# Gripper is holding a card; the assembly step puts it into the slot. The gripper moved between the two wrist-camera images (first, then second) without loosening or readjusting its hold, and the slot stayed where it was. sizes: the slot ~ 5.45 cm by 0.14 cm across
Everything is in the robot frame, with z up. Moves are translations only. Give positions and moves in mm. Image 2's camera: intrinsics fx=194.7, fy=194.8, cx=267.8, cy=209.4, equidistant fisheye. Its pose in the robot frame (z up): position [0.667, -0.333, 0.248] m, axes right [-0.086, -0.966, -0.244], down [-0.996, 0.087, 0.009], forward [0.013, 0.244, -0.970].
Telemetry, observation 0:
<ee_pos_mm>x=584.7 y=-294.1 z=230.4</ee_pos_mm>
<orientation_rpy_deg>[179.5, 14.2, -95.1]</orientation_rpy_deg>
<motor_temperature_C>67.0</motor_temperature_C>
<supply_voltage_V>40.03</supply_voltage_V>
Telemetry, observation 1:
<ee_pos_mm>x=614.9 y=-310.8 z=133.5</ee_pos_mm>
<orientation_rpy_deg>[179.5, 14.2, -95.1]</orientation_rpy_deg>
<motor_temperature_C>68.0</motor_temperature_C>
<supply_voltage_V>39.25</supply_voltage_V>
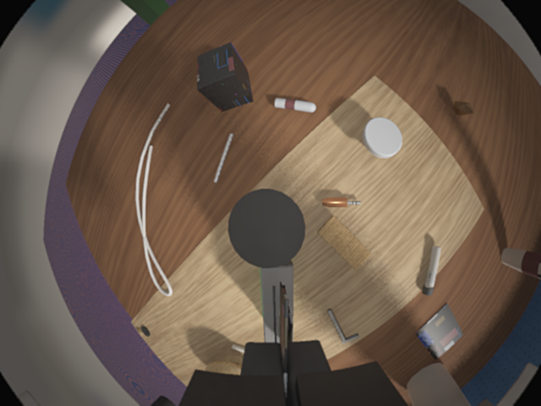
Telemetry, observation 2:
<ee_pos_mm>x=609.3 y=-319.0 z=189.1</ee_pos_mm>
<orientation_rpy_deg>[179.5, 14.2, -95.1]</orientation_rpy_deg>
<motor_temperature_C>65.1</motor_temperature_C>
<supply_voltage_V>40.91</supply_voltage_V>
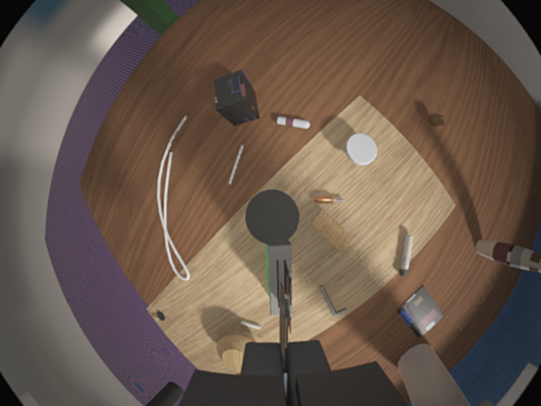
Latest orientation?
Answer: [179.5, 14.2, -95.1]

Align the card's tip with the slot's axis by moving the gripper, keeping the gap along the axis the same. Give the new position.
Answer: x=607.5 y=-320.7 z=188.6

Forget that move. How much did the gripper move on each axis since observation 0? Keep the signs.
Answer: x=24.6 y=-24.9 z=-41.3
